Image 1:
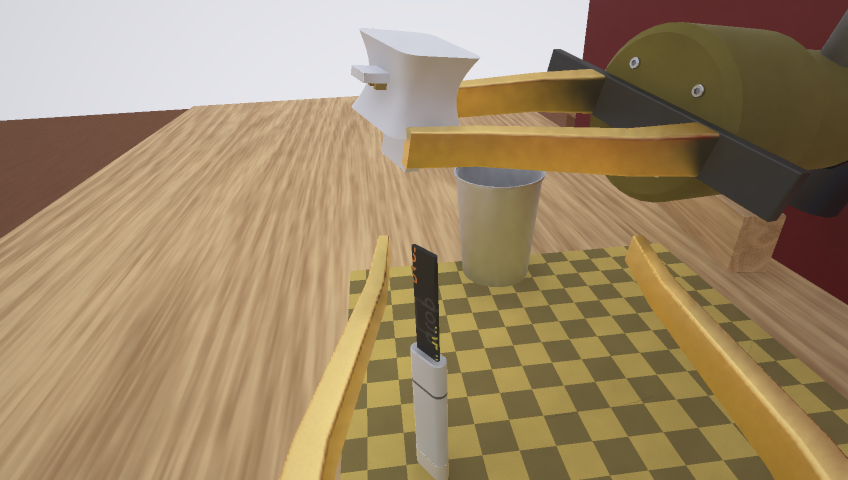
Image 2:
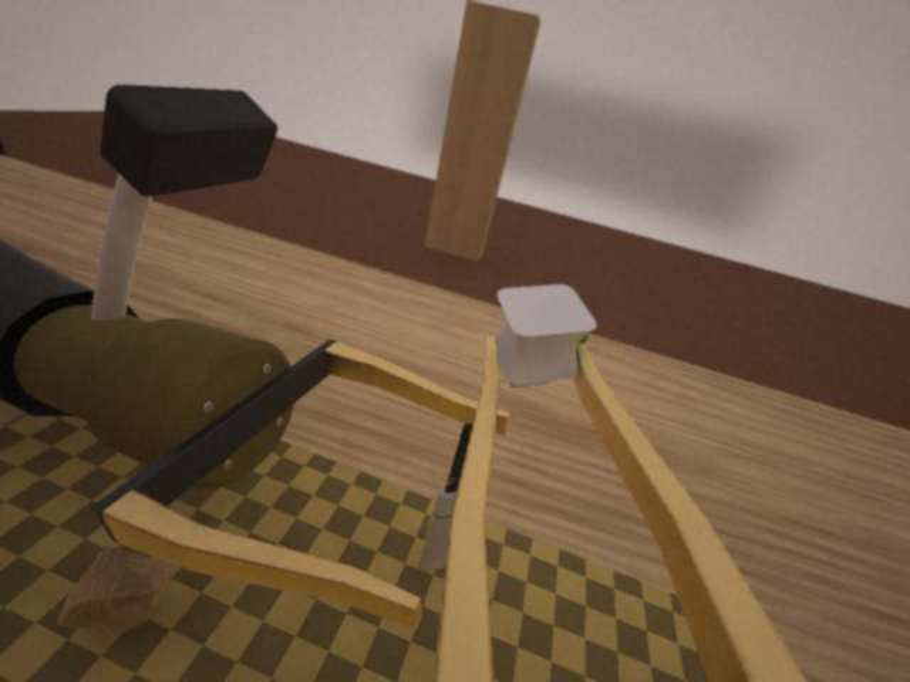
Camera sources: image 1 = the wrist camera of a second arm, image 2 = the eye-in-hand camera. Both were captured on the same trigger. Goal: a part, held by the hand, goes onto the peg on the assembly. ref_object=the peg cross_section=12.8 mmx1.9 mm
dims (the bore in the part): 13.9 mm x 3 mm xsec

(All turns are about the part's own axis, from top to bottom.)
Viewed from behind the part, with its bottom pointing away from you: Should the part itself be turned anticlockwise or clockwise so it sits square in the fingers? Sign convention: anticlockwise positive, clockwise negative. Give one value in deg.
-10
